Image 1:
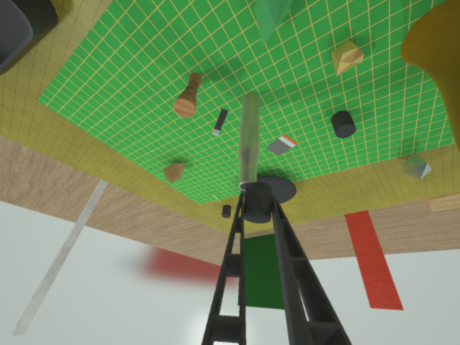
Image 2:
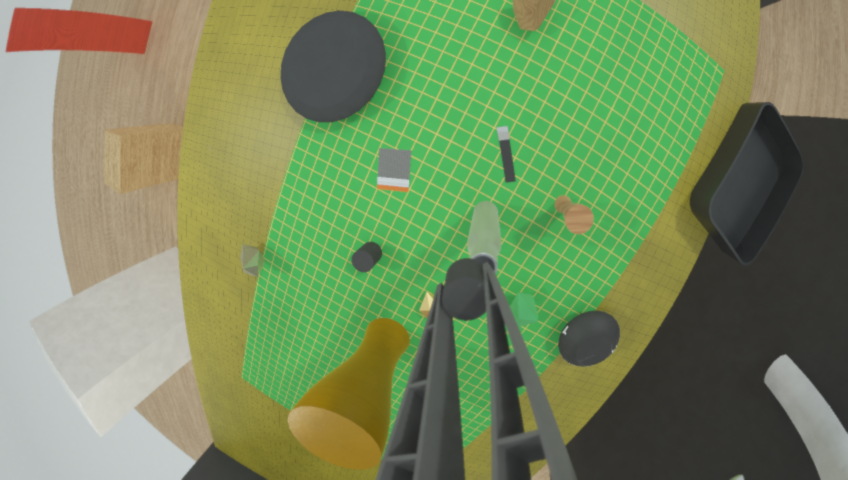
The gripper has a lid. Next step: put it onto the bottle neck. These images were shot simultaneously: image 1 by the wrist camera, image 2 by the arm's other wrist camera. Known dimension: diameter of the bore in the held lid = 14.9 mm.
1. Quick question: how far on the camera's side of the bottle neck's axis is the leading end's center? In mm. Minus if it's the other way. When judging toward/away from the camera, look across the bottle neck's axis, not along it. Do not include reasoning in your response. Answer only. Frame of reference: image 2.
-5.5

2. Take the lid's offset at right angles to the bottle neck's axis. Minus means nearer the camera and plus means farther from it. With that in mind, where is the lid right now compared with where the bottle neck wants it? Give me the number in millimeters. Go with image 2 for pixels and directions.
+5.5 mm

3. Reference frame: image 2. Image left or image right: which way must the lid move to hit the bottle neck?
Image right

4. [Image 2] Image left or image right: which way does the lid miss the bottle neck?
Image left

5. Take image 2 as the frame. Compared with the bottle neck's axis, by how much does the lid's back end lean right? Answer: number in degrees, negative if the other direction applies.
4
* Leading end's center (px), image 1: (259, 188)
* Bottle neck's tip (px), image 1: (247, 186)
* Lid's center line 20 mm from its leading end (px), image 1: (256, 213)
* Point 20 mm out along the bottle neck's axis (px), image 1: (246, 211)
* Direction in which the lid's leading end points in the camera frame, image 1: [0.16, -0.80, 0.58]
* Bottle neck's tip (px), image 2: (482, 267)
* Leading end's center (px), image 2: (466, 277)
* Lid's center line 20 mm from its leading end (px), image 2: (466, 296)
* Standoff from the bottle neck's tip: 1.5 mm
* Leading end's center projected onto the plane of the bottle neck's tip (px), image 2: (466, 276)
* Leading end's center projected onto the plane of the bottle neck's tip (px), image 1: (259, 187)
